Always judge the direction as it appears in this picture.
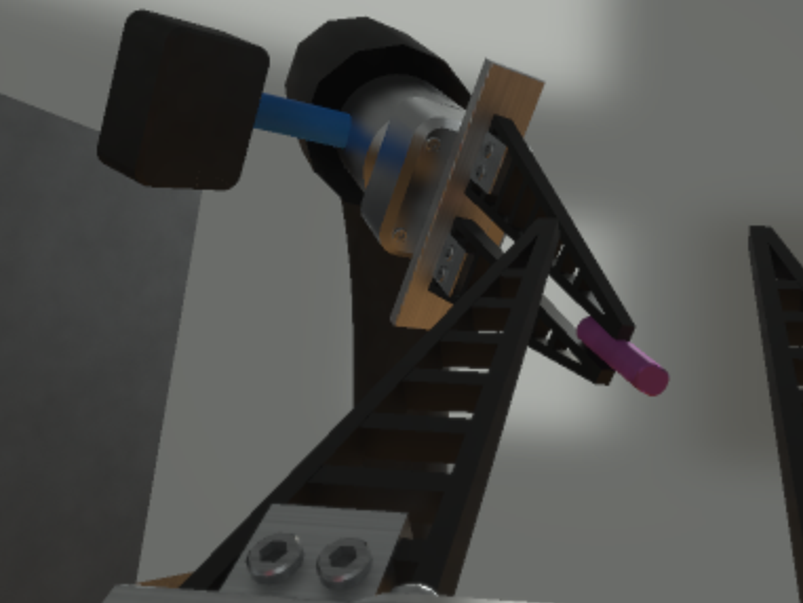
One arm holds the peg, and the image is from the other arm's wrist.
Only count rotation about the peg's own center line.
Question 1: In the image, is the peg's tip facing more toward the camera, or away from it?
toward
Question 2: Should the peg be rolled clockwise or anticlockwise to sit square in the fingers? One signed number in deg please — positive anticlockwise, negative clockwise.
18
